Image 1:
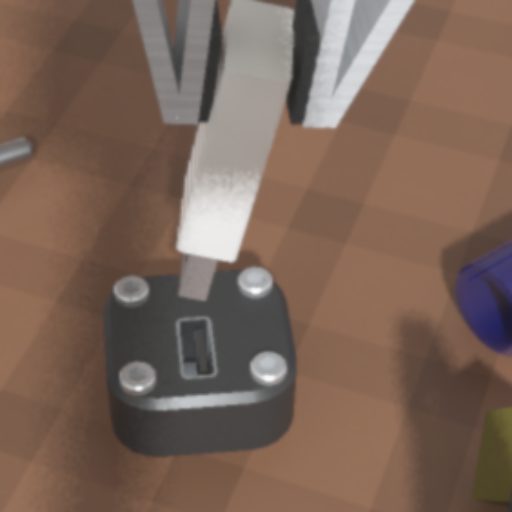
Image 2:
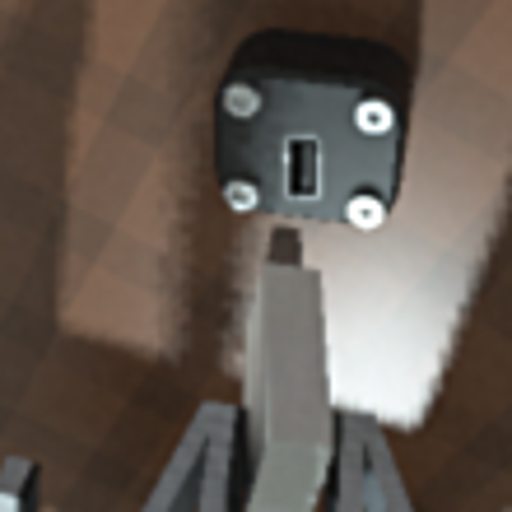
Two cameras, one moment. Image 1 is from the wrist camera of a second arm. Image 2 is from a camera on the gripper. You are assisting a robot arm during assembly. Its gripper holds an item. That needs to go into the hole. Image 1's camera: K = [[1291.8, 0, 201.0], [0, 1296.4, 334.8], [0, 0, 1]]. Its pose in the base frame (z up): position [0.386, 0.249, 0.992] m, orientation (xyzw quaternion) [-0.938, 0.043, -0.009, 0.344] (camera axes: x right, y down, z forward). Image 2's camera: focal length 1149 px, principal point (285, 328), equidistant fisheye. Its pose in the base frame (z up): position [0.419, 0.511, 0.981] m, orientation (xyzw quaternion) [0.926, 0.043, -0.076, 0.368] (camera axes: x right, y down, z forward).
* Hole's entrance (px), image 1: (196, 347)
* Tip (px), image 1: (195, 272)
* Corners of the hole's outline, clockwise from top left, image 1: (178, 320), (208, 318), (214, 374), (184, 377)
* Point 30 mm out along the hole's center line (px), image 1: (193, 225)
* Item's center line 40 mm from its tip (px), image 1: (249, 78)
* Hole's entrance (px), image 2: (302, 168)
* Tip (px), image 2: (280, 253)
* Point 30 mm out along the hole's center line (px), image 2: (270, 277)
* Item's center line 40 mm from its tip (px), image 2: (287, 442)
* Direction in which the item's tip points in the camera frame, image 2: [-0.03, -0.70, 0.71]
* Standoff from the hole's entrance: 21 mm
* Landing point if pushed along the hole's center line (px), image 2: (301, 177)
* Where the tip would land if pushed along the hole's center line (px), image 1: (197, 356)
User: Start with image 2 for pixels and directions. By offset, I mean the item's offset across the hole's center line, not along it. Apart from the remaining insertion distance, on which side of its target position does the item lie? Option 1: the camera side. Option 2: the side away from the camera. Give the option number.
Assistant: 2
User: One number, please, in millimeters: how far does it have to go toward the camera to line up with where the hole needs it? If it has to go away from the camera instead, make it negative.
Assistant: +2 mm
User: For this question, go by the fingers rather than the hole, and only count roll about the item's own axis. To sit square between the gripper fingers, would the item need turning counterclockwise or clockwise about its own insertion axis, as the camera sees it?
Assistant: Counterclockwise
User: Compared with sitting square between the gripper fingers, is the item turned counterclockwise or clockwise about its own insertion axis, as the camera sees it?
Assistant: Clockwise
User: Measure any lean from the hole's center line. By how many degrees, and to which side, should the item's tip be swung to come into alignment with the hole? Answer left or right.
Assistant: 11.7 degrees, right
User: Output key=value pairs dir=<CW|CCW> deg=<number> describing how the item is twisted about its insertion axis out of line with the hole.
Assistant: dir=CW deg=9.7
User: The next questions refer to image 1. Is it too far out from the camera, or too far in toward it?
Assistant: Too far in toward the camera, 2 mm.
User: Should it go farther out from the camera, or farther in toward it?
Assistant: Farther out from the camera, 2 mm.
